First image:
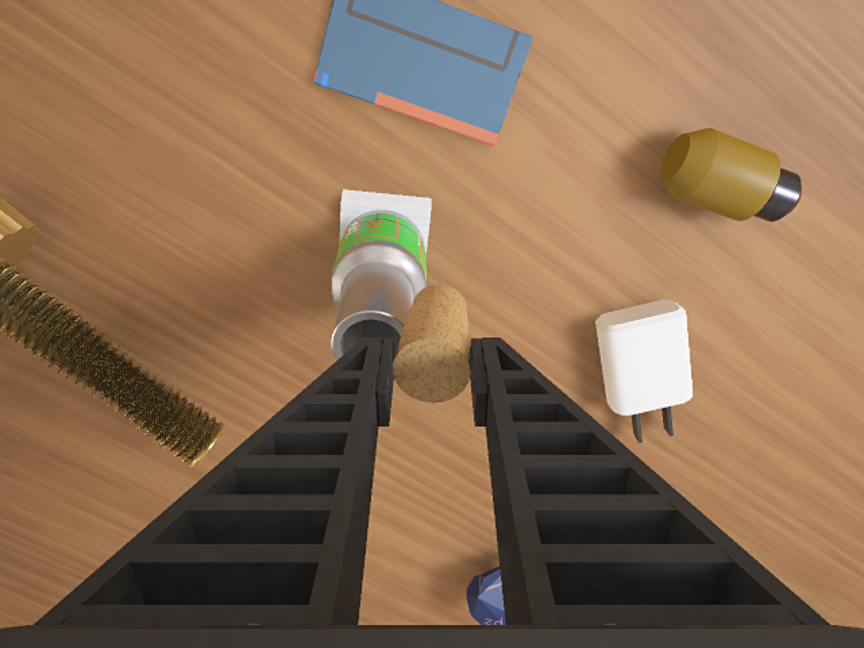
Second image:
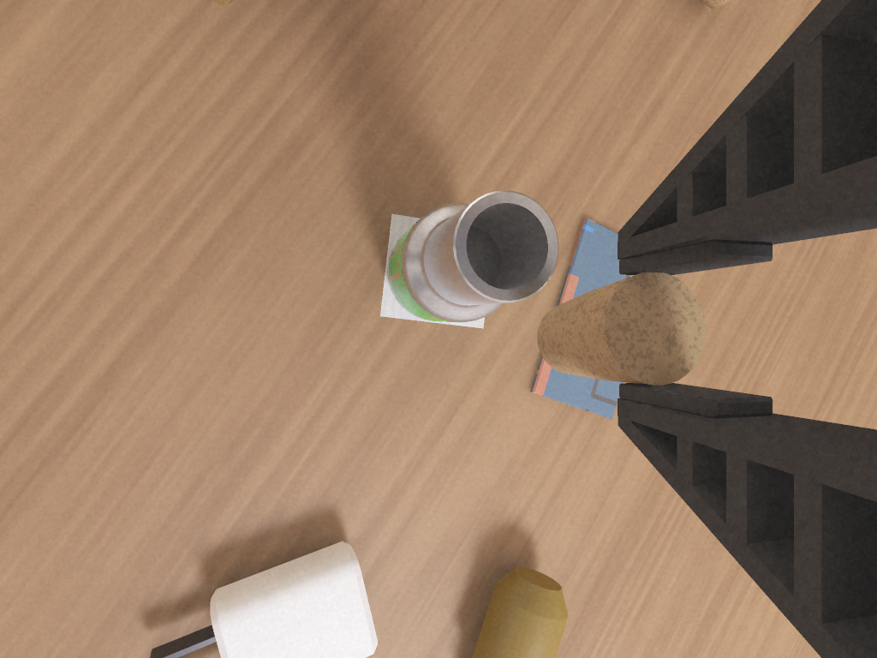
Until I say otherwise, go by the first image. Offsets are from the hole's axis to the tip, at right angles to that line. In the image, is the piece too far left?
No

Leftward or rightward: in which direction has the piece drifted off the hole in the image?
Rightward

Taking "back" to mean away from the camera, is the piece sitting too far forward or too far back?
too far forward

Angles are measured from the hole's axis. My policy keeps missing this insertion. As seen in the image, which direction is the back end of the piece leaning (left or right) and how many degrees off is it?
Left, 5.6 degrees

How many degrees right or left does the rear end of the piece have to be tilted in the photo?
5.6° right.

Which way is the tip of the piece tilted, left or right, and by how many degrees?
Right, 5.6 degrees
